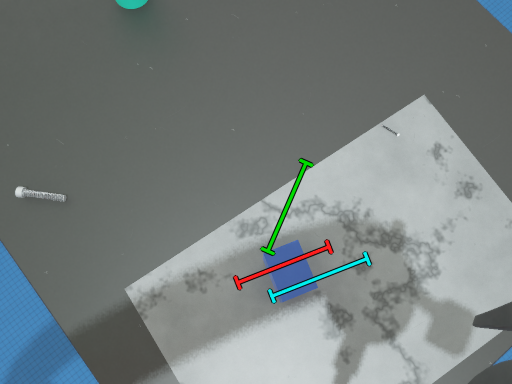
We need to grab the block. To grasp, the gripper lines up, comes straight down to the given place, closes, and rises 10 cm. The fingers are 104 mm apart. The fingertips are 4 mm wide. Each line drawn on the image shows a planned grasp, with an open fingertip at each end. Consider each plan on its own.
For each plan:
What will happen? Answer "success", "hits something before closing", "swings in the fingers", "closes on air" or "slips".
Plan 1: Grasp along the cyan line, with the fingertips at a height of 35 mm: slips
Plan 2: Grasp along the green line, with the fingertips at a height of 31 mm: hits something before closing
